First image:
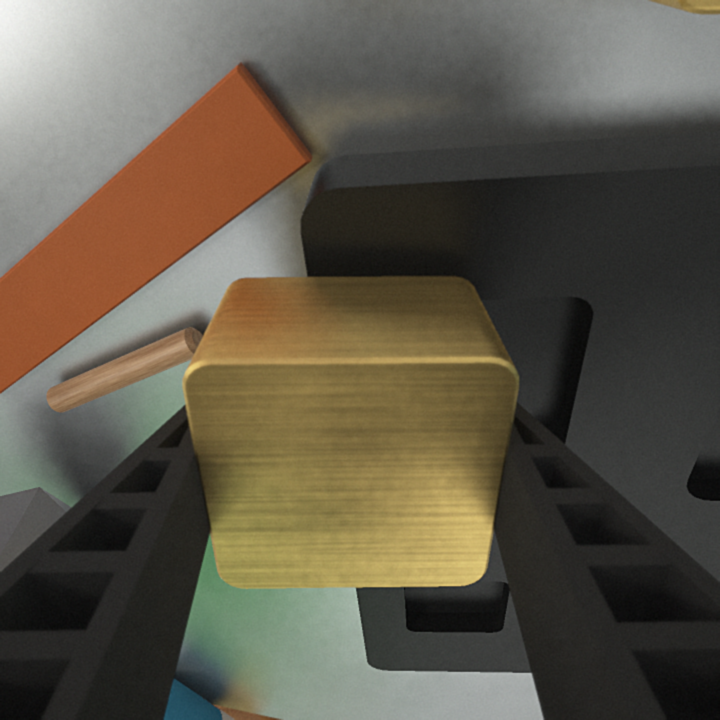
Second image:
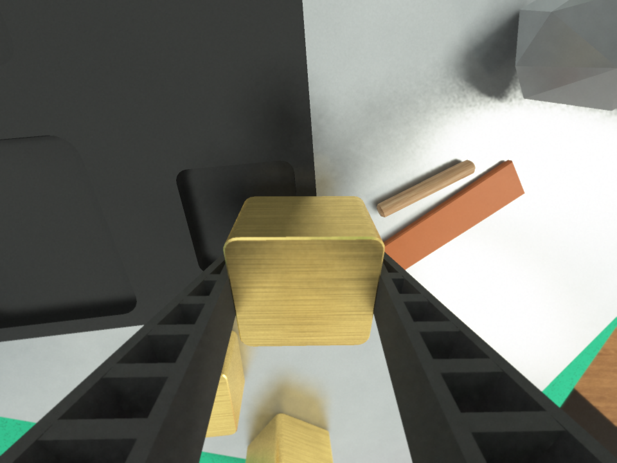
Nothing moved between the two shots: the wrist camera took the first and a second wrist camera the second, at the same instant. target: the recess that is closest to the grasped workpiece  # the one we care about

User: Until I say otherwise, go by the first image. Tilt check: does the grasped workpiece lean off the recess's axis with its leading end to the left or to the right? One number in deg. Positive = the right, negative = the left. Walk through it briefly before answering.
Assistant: Leading end at (351,384)
20 mm back along its center line: (352,452)
If it were straight, that would be at (344,465)
The difference has a component of 9.5 px to the right
At about 6.27 px/mm, that's 9.5 / 6.27 = 1.5 mm
Its rear end leans asin(1.5 / 20) = 4° that way, so its leading end points to the left
Answer: -4
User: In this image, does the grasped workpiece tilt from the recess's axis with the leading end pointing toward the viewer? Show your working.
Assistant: Leading end at (351,384)
20 mm back along its center line: (352,452)
If it were straight, that would be at (344,465)
The difference has a component of 11.9 px toward the viewer
At about 4.3 px/mm, that's 11.9 / 4.3 = 2.8 mm
Its rear end leans asin(2.8 / 20) = 8° that way, so its leading end points away from the viewer
Answer: No
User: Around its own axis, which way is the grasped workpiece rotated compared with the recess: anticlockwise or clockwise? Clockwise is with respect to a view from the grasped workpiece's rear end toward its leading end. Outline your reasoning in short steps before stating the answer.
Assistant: Across its leading end, its midline runs from (239,384) to (463,383)
Matched to the recess, that would run from (240,392) to (463,375)
So it's rolled about 4° clockwise
Answer: Clockwise
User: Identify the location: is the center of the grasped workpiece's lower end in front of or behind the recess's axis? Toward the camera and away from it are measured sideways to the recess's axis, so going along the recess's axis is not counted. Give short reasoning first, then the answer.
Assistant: The first image: leading end at (351,384), recess at (468,391)
The second image: leading end at (304,247), recess at (243,220)
Let g be the gap along the axis, d the offset away from the first image's camera, and s the offset to the right in the first image
s ≈ -22.9 mm
In the first image it looks -4.5 mm out along the axis: 0.67 g + 0.73 d + 0.11 s = -4.5
In the second image it looks 0.3 mm out along the axis: 0.36 g - 0.79 d + 0.5 s = 0.3
Solving: g = 8.9 mm, d = -10.8 mm
Answer: In front
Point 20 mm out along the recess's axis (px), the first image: (480,464)
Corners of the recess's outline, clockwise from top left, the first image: (353,305), (598,295), (561,460), (369,463)
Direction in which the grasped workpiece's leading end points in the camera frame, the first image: [-0.02, -0.50, 0.87]
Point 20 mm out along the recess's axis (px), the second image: (235,240)
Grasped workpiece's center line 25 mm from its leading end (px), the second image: (304,291)
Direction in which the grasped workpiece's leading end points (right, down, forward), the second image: [-0.02, -0.50, 0.87]
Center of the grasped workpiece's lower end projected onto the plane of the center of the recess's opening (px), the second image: (303,238)
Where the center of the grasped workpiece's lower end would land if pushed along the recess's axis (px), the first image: (354,355)
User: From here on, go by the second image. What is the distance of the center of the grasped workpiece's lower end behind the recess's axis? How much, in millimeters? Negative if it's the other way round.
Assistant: 4.9
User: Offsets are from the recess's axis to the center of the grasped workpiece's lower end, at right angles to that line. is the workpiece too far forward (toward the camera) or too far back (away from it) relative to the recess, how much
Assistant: too far back, 4.9 mm
